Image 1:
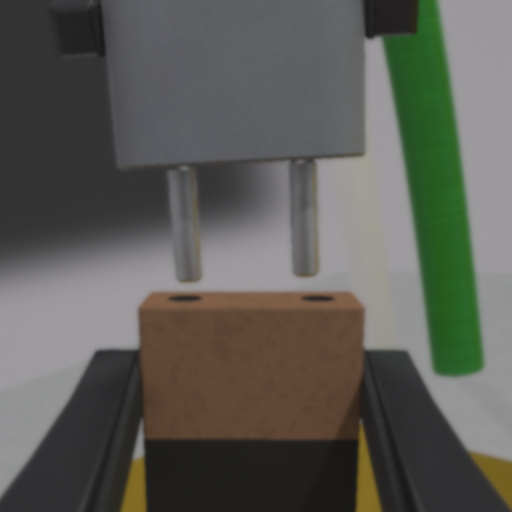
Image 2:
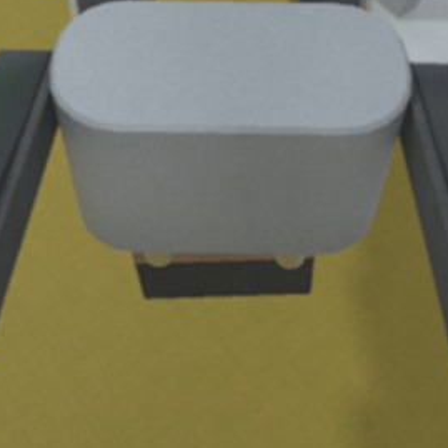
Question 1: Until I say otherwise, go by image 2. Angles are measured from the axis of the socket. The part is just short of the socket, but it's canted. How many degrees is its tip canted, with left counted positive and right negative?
+3°
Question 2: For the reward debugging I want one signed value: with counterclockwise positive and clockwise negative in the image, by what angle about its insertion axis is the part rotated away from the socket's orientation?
-2°
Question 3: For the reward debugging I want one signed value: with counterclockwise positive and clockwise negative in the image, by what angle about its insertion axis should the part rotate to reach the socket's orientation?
2°
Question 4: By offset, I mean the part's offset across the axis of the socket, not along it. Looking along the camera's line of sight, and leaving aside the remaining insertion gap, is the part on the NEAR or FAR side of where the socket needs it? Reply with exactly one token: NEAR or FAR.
NEAR
